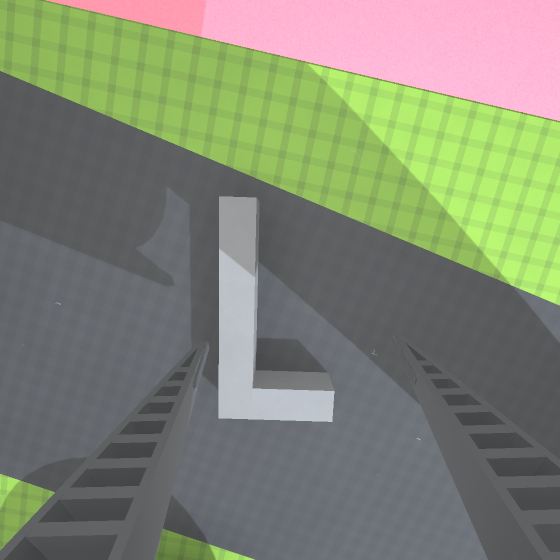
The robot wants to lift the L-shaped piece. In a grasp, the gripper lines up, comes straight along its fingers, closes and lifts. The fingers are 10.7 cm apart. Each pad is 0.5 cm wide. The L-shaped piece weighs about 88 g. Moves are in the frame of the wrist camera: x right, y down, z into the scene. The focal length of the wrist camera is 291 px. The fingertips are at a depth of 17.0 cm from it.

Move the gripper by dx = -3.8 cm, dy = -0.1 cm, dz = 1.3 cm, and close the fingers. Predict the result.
It's held firmly, and lifts cleanly.
